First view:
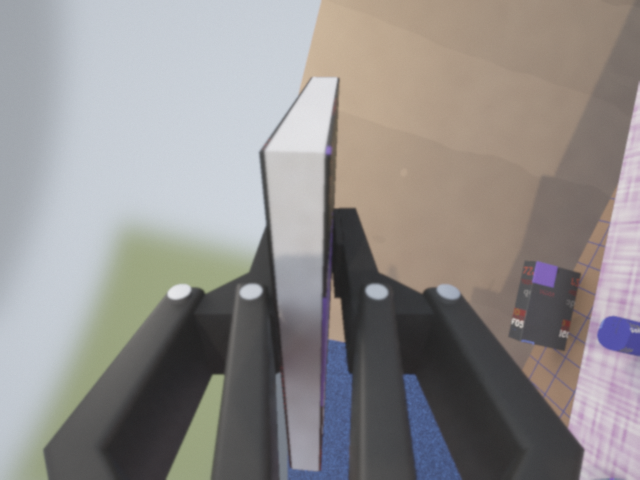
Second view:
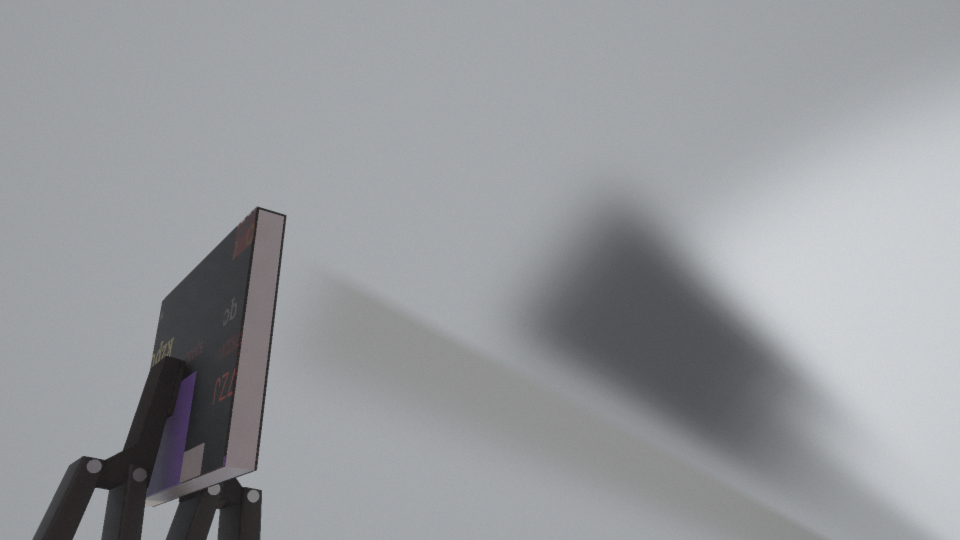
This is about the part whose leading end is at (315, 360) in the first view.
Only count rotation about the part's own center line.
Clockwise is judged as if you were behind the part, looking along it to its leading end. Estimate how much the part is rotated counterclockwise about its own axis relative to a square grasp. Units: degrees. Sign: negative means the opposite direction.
-5

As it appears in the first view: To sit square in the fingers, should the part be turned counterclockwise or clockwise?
Counterclockwise

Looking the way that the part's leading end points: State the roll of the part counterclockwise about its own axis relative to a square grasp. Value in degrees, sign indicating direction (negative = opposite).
-5

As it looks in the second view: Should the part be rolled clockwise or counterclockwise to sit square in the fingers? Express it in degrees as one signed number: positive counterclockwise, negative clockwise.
-5
